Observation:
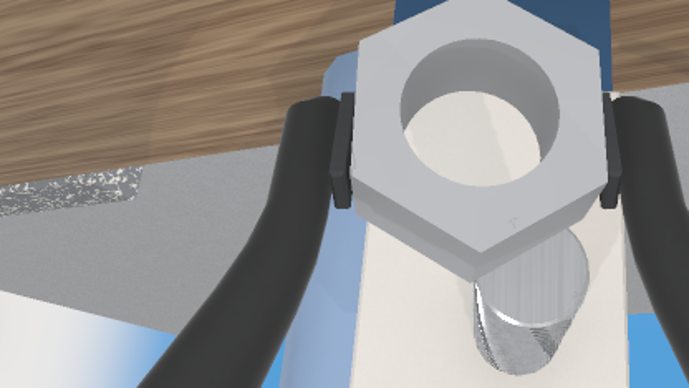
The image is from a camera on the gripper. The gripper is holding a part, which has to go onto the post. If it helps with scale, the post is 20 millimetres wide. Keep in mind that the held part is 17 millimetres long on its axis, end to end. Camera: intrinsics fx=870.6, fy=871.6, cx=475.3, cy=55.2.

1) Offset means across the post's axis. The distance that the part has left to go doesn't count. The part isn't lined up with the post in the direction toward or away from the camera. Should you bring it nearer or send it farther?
Nearer

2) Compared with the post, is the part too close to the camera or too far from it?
Too far

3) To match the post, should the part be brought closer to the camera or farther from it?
Closer

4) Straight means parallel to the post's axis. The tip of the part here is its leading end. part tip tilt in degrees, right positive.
-5

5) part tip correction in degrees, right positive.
5

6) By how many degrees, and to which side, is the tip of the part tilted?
5° to the left

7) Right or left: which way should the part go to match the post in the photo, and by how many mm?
Right, 11.2 mm

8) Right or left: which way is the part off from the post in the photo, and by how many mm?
Left, 11.2 mm

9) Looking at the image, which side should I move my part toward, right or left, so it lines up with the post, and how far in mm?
Right, 11.2 mm
